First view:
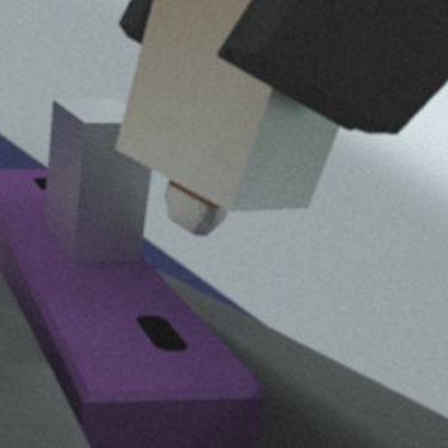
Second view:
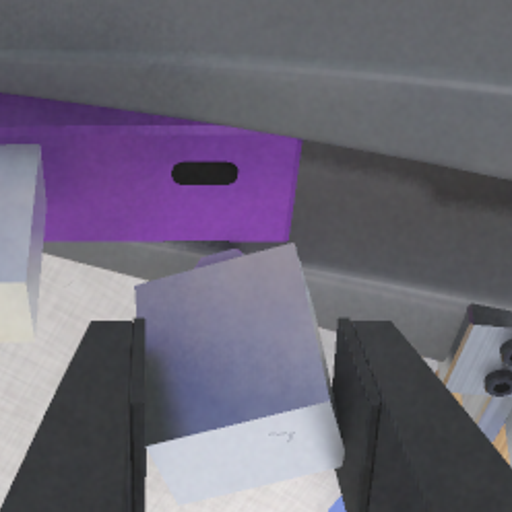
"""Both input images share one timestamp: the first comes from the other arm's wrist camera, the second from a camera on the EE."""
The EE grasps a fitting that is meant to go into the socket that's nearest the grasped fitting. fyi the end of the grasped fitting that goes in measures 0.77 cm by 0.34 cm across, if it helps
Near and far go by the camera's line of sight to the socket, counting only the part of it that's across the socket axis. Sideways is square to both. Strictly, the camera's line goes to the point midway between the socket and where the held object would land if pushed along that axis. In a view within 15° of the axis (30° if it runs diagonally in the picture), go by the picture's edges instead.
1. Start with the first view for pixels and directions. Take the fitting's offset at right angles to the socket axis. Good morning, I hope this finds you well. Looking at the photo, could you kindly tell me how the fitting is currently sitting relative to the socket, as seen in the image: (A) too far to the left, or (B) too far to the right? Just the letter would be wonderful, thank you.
B
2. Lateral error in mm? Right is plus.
1 mm
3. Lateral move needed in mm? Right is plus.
-1 mm
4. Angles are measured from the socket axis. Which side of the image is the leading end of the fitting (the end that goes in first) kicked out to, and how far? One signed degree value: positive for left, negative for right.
7°
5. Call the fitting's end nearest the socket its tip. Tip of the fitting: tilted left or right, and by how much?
Left by 7°
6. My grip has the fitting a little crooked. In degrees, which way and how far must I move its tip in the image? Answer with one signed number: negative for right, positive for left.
-7°
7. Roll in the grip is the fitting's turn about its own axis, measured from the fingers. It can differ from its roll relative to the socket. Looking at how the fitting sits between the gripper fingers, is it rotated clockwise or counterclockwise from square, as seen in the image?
Counterclockwise
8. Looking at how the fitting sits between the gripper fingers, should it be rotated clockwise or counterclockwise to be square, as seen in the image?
Clockwise
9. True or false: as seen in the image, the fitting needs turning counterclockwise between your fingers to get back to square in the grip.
False
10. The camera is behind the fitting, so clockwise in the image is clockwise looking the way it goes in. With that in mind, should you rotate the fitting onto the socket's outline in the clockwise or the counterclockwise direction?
Rotate it in the clockwise direction.
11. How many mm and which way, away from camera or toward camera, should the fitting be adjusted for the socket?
1 mm away from the camera.
